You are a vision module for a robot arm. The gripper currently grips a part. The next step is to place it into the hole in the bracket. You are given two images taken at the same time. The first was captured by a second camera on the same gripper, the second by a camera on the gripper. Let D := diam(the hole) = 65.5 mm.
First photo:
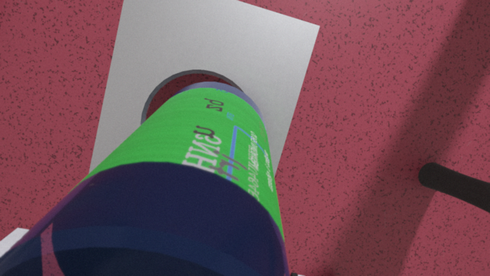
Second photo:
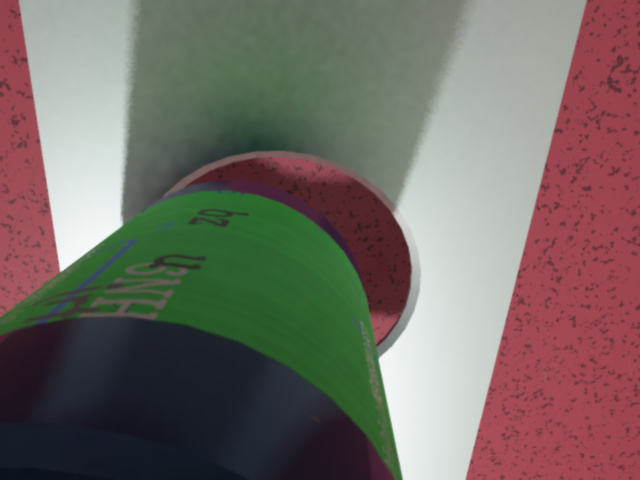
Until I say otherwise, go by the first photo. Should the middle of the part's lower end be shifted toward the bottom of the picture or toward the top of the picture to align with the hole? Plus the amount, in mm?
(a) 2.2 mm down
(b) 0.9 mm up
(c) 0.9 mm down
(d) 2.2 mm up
d
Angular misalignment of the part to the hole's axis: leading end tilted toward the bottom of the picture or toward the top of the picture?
Up
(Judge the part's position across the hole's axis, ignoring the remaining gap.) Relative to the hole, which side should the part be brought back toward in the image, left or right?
Left
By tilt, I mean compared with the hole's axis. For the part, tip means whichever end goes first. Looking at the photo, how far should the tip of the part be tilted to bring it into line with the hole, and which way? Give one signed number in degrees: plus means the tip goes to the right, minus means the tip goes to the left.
-3°
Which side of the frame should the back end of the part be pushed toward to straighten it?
Right
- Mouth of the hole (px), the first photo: [199, 128]
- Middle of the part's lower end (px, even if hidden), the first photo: [212, 134]
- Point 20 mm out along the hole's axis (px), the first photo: [193, 132]
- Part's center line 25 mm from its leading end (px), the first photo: [206, 155]
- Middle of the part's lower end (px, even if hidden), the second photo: [234, 308]
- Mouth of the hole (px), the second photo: [278, 283]
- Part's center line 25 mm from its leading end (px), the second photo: [218, 352]
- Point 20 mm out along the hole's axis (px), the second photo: [273, 334]
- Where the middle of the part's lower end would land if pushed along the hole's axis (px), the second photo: [239, 282]
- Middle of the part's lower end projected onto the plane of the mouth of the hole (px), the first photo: [214, 132]
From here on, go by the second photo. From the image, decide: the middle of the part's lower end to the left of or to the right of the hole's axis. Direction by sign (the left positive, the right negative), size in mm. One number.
9.4
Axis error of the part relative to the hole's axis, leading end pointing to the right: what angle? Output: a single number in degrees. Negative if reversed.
3
